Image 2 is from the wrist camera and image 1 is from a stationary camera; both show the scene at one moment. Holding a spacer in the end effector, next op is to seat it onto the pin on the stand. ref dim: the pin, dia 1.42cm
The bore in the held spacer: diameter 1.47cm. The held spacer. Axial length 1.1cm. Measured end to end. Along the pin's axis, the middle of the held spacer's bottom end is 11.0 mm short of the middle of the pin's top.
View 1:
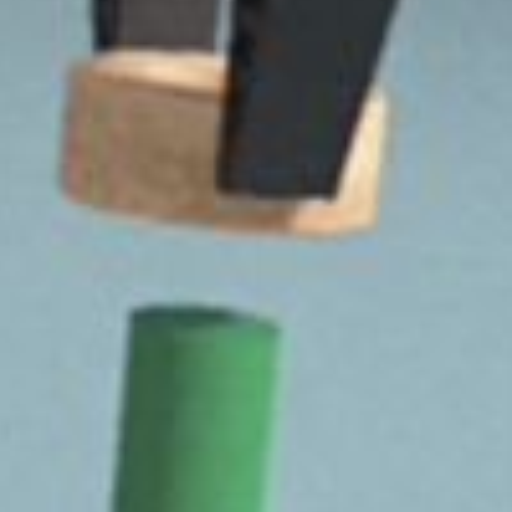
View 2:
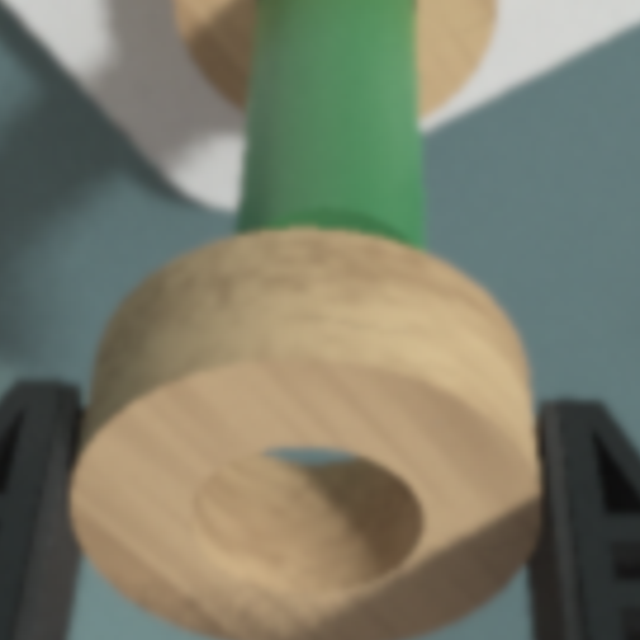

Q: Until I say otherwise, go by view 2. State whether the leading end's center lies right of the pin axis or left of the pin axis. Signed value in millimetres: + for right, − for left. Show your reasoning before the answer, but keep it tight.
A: Leading end at [311, 392], pin at [328, 284]
Gap along the axis ≈ 11.0 mm
Pushed straight on, it lands at [315, 283]
Its miss has a component of 13.0 px left
Scale that way ≈ 13.75 px/mm
Offset = 13.0 / 13.75 = 0.9 mm
Answer: -0.9
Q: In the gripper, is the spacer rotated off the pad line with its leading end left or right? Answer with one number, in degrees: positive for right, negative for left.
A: 0
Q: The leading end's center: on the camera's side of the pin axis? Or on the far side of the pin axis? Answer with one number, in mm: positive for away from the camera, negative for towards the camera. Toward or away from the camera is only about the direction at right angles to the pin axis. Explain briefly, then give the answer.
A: View 2: leading end at [311, 392], pin at [328, 284]
View 1: leading end at [213, 201], pin at [205, 321]
Let g be the gap along the axis, d the offset away from view 2's camera, and s the offset to the right in view 2
s ≈ -0.9 mm
In view 2 it looks 7.3 mm out along the axis: 0.67 g + 0.74 d = 7.3
In view 1 it looks 11.0 mm out along the axis: 0.98 g - 0.07 d - 0.19 s = 11.0
Solving: g = 11.0 mm, d = -0.1 mm
Answer: -0.1
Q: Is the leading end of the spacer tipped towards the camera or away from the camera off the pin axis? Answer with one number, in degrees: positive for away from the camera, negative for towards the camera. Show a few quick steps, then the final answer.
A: If it were straight, the spacer would be seen about 46° from end-on
It's seen about 46° from end-on
Its back end leans 46 - 46 = 0°
Answer: 0
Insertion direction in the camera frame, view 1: [-0.09, 0.99, 0.07]
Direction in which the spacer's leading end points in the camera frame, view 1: [-0.09, 0.99, 0.07]
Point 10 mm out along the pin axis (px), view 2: [326, 382]
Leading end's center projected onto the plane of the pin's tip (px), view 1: [202, 319]
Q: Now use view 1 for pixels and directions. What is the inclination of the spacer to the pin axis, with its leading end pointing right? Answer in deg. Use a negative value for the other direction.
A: 0
